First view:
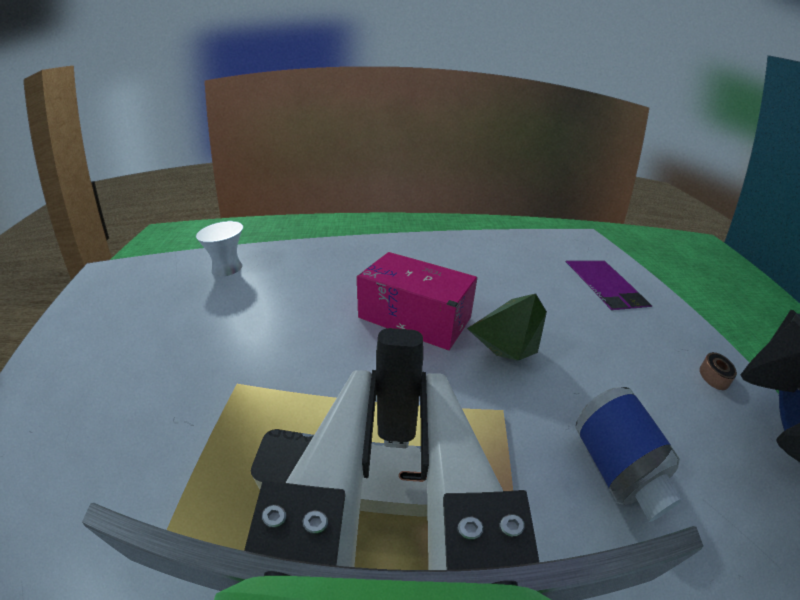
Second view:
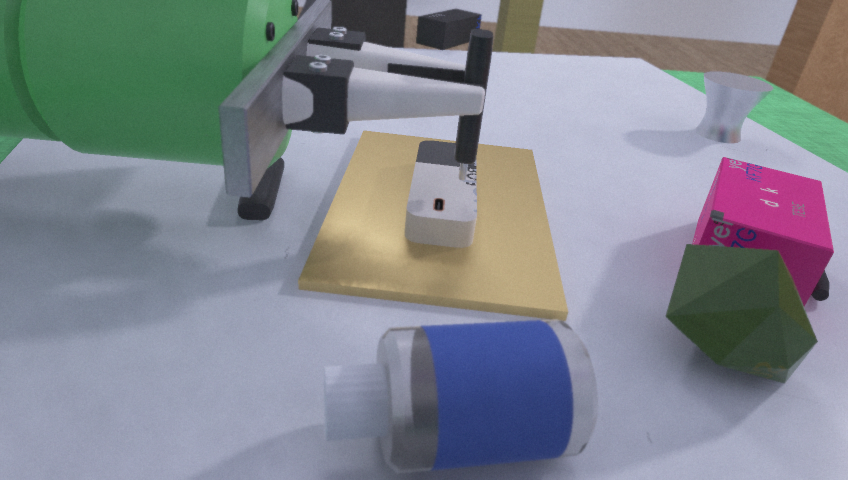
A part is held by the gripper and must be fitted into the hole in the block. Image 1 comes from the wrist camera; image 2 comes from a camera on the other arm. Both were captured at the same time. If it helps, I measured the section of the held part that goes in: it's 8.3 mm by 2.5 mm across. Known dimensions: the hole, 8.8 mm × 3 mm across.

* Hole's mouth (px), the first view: [412, 476]
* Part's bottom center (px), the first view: [396, 445]
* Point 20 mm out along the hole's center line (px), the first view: [416, 444]
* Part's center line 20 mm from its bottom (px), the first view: [397, 407]
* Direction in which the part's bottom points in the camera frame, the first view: [-0.03, 0.83, 0.55]
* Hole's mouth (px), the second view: [438, 204]
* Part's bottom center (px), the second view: [462, 175]
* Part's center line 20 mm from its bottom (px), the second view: [470, 119]
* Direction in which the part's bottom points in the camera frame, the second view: [-0.09, 0.85, 0.52]
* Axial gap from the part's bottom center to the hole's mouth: 0.0087 m
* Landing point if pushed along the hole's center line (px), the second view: [459, 198]
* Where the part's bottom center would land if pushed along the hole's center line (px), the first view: [395, 458]
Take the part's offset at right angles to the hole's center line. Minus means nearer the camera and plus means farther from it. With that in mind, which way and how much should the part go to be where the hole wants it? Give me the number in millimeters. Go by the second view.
-6.6 mm
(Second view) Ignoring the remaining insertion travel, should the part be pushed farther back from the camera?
No.
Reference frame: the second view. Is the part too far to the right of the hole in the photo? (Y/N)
Y
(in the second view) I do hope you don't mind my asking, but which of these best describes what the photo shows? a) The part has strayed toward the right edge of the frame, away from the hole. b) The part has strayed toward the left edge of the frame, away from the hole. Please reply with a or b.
a
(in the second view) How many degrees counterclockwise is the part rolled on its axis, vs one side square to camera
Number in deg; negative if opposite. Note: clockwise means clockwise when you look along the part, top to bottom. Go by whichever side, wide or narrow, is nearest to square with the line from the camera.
3
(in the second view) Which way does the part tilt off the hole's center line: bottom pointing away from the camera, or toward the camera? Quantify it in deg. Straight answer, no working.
0°
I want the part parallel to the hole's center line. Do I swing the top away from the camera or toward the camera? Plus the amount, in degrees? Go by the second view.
0°
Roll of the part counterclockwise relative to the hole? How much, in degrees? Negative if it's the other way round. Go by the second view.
1
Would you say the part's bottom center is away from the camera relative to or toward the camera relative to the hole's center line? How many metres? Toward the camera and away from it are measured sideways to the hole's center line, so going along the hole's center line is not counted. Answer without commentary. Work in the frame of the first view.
Away, 0.0069 m
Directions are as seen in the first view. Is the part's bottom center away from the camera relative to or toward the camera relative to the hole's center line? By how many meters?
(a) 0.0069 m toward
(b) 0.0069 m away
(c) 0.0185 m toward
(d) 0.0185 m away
b
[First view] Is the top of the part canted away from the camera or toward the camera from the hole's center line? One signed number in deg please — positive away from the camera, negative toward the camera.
0
